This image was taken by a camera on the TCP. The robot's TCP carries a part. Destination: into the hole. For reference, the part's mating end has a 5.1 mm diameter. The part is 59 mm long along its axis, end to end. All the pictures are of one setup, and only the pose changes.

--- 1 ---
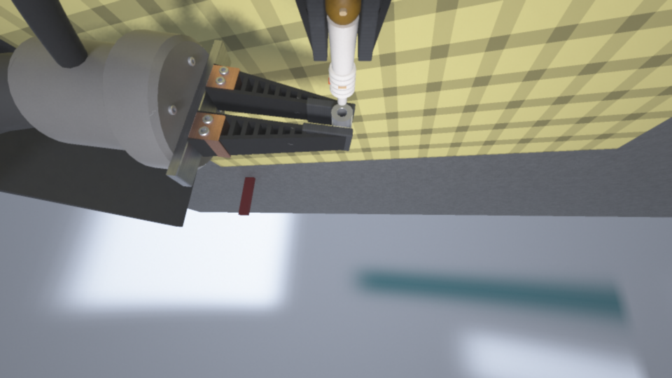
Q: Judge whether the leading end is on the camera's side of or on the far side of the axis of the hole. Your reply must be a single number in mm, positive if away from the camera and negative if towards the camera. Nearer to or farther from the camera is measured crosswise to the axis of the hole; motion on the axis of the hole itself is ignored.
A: 0.0
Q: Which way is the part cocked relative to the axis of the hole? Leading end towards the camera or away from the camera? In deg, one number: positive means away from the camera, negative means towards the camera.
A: 0

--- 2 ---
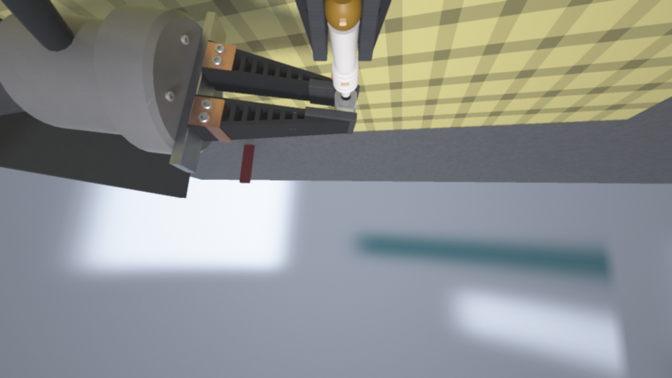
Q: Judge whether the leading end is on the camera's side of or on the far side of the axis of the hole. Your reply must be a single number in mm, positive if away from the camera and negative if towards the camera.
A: 0.3
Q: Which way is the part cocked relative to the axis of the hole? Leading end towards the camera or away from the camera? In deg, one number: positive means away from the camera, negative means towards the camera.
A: 1

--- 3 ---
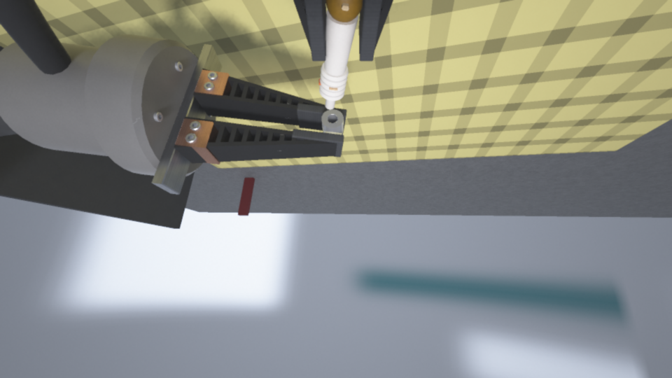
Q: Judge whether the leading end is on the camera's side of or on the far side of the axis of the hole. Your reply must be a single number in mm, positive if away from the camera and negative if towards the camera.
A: 2.1
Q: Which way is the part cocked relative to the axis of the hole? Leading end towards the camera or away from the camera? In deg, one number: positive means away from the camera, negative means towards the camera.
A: -5

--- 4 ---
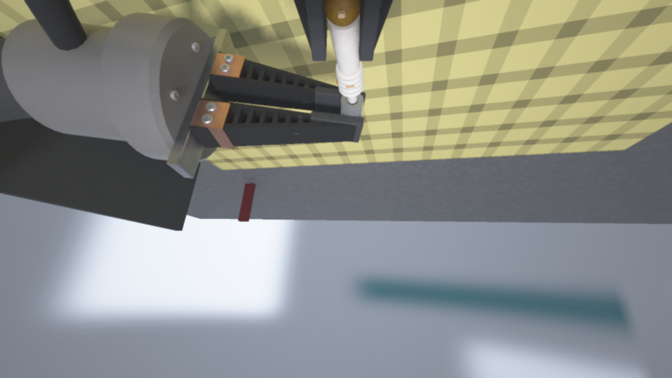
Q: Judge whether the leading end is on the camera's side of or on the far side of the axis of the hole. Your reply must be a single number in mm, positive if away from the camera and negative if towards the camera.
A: -1.3
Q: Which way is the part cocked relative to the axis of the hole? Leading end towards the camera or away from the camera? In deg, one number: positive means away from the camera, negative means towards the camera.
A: 4

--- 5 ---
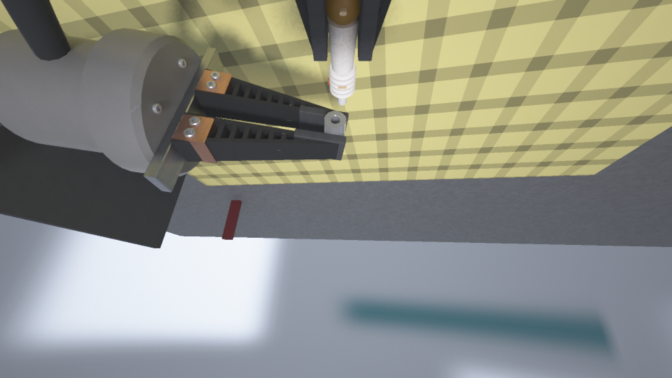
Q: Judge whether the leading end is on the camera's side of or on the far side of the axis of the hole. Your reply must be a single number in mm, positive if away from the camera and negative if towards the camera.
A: 4.6
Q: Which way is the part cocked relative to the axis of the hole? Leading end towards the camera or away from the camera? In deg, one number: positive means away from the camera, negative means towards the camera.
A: 6

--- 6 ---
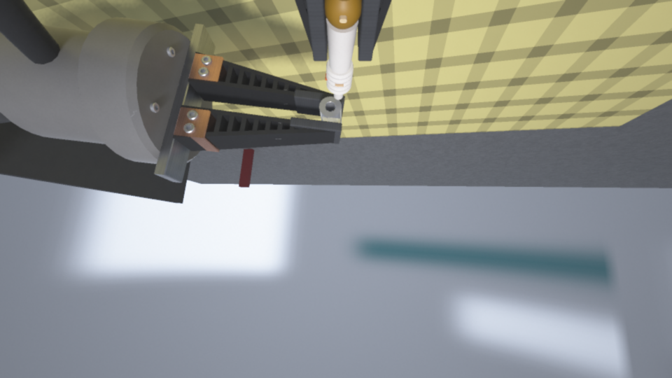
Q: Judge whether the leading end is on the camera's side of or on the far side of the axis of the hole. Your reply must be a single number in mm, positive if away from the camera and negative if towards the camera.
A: 3.8
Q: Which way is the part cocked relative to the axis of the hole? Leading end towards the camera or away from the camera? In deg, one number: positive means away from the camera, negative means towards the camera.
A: 0

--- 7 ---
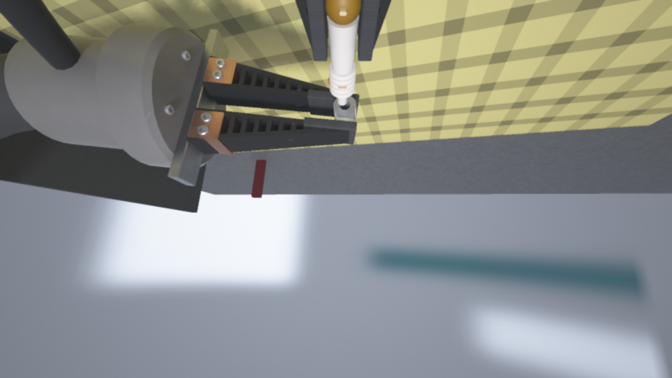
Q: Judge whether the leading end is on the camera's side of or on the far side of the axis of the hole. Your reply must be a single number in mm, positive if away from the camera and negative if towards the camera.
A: 1.5
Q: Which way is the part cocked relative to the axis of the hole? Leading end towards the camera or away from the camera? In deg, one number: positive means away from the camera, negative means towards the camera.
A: -4
